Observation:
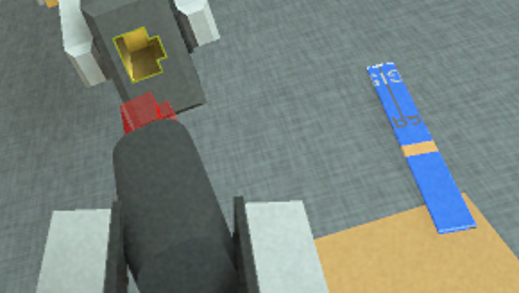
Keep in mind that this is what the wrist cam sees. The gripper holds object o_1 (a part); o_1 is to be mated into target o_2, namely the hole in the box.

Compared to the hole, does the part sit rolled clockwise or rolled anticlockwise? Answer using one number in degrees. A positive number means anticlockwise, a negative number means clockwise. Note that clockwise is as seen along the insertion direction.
3
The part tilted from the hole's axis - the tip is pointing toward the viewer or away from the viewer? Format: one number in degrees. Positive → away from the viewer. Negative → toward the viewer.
8
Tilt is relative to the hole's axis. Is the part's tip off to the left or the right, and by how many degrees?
The left, 3°
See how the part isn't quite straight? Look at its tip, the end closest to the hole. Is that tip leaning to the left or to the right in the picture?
Left
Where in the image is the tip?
(147, 122)
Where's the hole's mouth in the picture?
(138, 55)
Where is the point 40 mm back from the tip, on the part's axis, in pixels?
(178, 243)
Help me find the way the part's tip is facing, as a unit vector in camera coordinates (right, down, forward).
[-0.16, -0.25, 0.96]
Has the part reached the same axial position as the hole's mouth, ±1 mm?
No
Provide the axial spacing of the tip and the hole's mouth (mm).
25.5 mm
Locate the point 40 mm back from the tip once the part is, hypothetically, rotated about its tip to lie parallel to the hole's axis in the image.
(169, 278)
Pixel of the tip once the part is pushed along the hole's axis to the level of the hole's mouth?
(138, 62)
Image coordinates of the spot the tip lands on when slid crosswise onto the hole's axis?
(146, 113)
